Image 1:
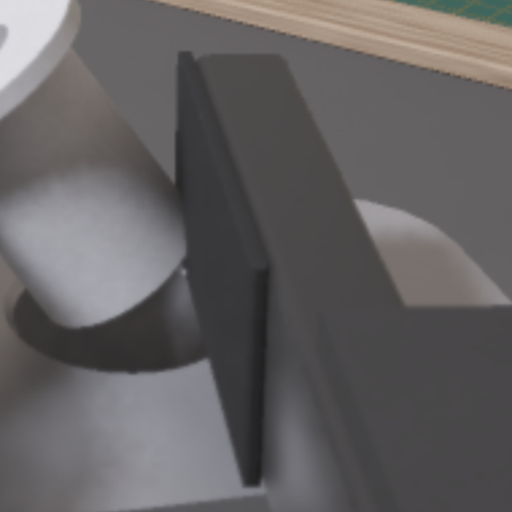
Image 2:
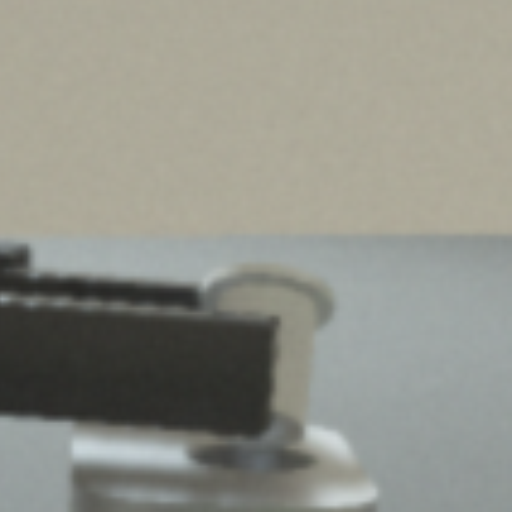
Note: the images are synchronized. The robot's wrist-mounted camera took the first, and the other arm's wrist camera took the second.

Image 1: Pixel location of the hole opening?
(121, 307)
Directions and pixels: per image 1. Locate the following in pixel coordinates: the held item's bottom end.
(119, 260)
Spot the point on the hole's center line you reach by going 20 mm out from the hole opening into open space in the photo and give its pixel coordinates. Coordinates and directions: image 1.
(123, 111)
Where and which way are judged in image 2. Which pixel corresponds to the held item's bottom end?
(254, 428)
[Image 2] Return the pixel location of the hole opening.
(251, 457)
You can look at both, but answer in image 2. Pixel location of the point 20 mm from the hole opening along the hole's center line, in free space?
(259, 336)
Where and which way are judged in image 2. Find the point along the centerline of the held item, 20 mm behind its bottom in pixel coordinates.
(266, 319)
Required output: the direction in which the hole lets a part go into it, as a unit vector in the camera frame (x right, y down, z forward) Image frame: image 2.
[-0.08, 0.98, 0.17]
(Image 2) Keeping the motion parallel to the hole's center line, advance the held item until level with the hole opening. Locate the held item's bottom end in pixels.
(252, 457)
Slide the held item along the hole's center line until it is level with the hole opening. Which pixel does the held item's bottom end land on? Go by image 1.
(118, 306)
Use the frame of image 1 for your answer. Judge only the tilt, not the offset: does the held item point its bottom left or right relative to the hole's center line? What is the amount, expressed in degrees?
right, 34°
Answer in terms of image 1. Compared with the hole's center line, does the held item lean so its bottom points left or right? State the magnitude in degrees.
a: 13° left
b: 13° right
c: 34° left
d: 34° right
d
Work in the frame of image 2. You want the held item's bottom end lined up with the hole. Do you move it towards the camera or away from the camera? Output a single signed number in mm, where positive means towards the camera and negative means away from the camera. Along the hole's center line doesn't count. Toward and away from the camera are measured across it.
0
